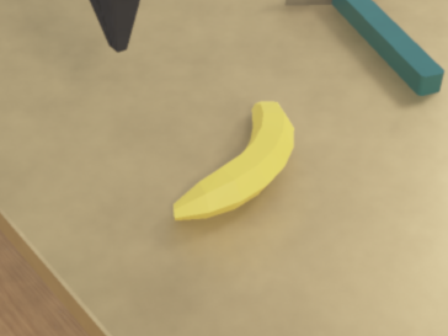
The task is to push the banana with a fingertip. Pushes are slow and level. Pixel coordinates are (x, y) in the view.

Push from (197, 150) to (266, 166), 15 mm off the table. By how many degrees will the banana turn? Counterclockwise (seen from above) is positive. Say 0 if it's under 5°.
24
